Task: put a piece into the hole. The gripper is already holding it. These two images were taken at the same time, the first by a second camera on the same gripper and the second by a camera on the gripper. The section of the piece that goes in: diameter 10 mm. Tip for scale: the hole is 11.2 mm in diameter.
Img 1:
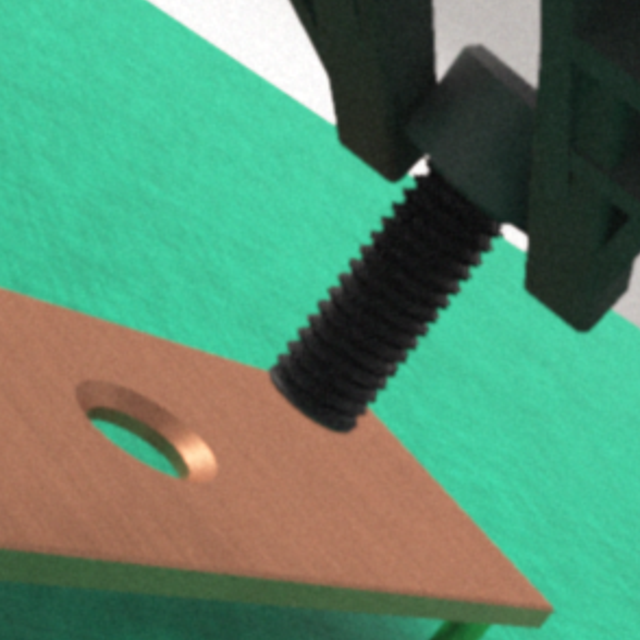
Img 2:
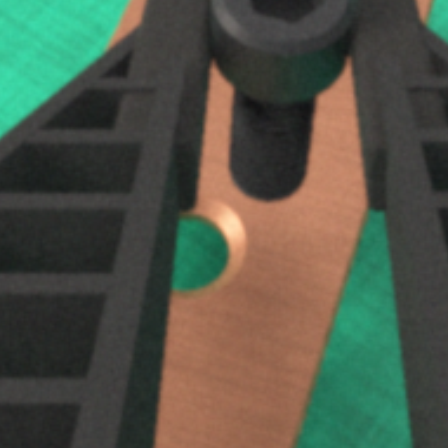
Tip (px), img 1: [309, 401]
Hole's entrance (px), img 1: [148, 430]
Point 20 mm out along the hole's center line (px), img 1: [262, 259]
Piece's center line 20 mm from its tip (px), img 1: [438, 232]
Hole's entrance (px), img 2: [186, 244]
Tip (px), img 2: [267, 169]
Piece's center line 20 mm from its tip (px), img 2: [276, 73]
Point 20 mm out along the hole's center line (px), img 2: [182, 158]
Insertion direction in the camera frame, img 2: [-0.02, 0.67, 0.74]
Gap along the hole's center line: 11.7 mm
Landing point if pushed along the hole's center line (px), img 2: [265, 219]
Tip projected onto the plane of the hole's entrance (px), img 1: [242, 496]
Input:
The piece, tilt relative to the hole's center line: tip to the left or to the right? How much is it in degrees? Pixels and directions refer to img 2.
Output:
Left, 2°
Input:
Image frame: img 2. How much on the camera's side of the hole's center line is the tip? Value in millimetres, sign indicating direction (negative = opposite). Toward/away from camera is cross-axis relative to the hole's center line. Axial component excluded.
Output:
-3.6
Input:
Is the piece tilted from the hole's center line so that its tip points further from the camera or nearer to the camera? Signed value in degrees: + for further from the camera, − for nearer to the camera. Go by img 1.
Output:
1
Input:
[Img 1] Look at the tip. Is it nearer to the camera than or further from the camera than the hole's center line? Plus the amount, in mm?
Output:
Nearer, 0.4 mm
